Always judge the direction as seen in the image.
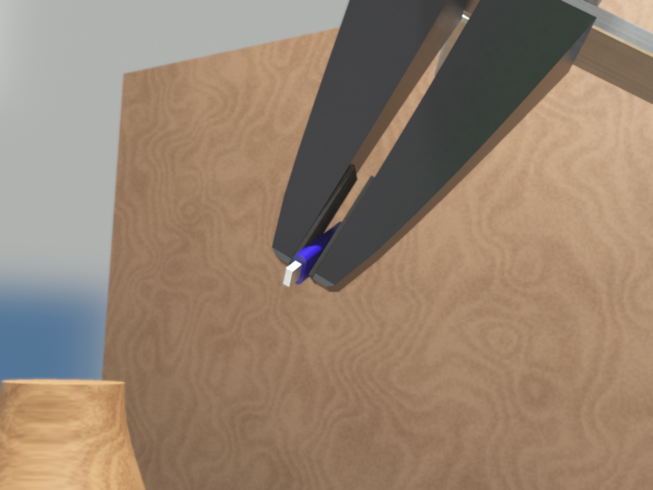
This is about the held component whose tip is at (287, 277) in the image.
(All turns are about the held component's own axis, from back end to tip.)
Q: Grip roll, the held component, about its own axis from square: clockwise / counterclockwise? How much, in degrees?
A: counterclockwise, 7.9°
